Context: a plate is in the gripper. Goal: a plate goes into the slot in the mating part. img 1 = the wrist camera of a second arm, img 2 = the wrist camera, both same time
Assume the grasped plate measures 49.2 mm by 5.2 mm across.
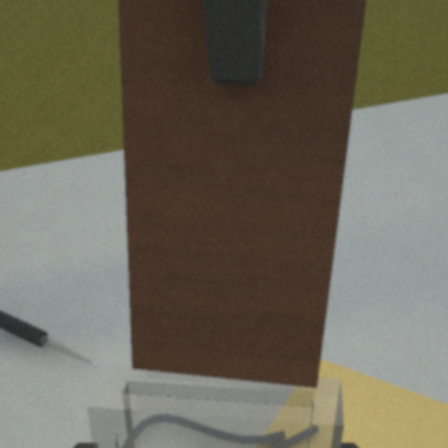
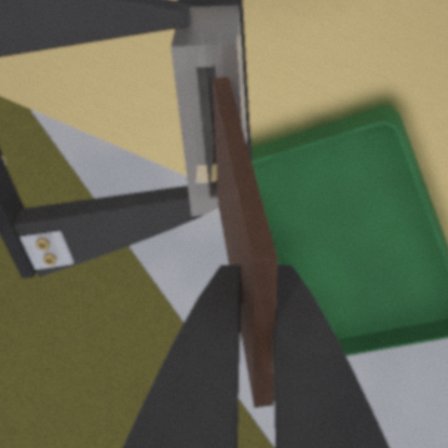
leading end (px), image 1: (224, 374)
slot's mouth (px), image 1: (218, 391)
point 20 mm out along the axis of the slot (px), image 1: (218, 325)
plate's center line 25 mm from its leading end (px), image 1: (228, 283)
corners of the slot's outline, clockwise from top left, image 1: (127, 378), (313, 391), (313, 405), (122, 392)
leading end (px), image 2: (223, 144)
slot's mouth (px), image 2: (212, 137)
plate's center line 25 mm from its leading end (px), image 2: (231, 183)
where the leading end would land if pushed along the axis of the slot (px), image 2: (223, 140)
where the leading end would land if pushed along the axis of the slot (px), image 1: (224, 384)
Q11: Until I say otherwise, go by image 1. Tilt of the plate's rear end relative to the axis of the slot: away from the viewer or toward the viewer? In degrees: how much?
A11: 8° away
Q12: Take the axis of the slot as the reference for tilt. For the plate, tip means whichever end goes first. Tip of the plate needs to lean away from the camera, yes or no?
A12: Yes
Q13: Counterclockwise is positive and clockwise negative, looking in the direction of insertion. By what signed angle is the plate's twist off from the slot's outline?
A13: -3°
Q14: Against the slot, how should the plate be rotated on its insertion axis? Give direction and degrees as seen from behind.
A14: Anticlockwise 3°
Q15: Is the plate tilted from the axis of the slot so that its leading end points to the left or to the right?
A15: left
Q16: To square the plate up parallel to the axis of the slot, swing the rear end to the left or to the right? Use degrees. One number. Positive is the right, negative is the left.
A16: -2
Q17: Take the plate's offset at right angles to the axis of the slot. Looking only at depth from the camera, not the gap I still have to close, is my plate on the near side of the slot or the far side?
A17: It's on the far side.
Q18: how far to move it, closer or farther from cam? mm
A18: closer, 3.4 mm
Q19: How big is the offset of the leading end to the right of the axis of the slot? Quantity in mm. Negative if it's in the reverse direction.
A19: 1.6
